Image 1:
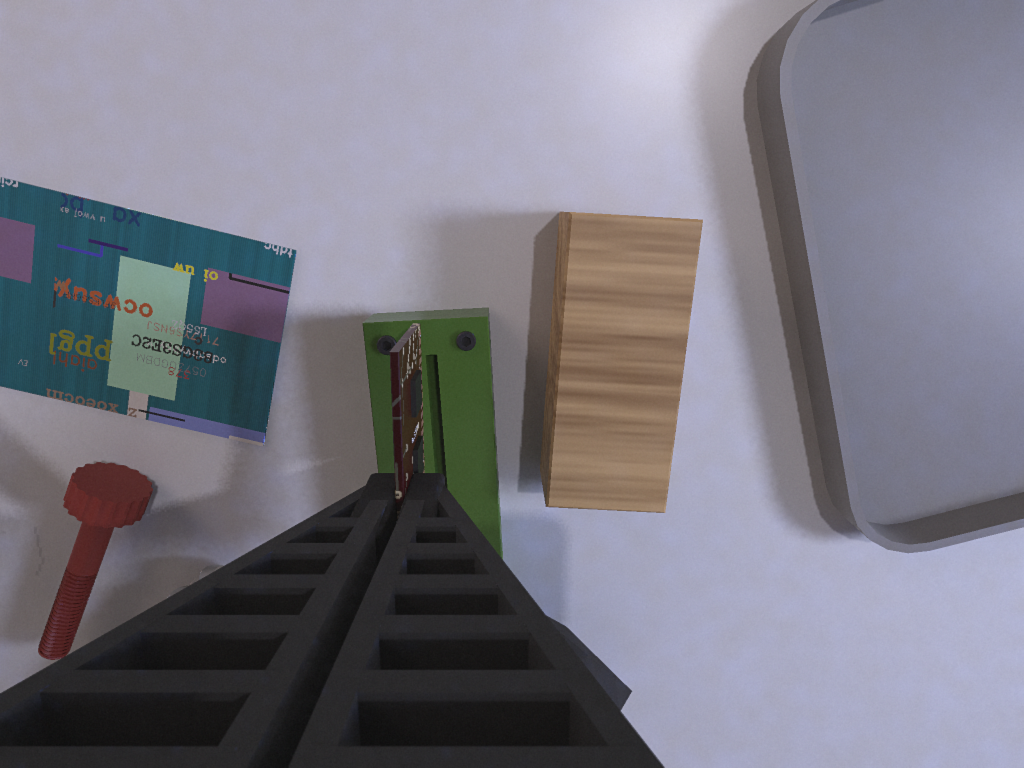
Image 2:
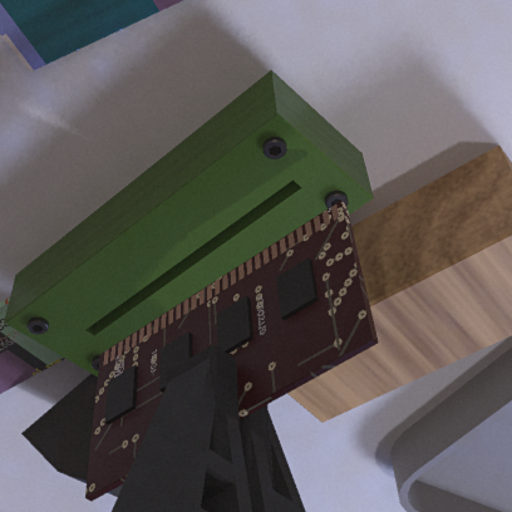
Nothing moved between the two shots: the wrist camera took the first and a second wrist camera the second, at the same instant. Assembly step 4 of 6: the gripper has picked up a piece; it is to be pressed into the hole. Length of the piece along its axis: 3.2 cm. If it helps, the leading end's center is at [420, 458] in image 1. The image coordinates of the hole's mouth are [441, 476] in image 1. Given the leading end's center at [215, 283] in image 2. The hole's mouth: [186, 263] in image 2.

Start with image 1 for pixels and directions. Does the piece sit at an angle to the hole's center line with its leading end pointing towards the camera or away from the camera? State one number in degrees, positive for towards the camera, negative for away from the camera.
-1
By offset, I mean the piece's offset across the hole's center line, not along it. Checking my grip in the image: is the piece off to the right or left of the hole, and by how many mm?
Left, 5.7 mm
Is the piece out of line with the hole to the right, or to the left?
left
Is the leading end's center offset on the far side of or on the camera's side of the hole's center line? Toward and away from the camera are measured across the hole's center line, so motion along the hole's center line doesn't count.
Camera's side
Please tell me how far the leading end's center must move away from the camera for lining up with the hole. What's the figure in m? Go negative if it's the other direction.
+0.0094
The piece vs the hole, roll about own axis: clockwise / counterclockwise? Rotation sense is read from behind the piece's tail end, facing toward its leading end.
Clockwise
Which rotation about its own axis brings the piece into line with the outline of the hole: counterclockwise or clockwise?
Counterclockwise
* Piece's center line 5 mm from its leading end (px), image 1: [418, 466]
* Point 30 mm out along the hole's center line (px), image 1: [429, 532]
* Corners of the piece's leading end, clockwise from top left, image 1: [413, 327], [420, 327], [427, 577], [421, 577]
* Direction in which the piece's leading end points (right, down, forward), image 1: [0.00, -0.24, 0.97]
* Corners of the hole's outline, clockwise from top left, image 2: [85, 330], [292, 180], [302, 187], [94, 335]
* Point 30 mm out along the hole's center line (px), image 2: [184, 378]
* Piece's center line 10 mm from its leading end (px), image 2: [216, 323]
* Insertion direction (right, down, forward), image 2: [-0.04, -0.61, 0.79]
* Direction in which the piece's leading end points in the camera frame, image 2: [-0.05, -0.60, 0.80]
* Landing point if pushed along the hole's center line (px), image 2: [214, 231]
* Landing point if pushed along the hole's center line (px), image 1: [427, 436]
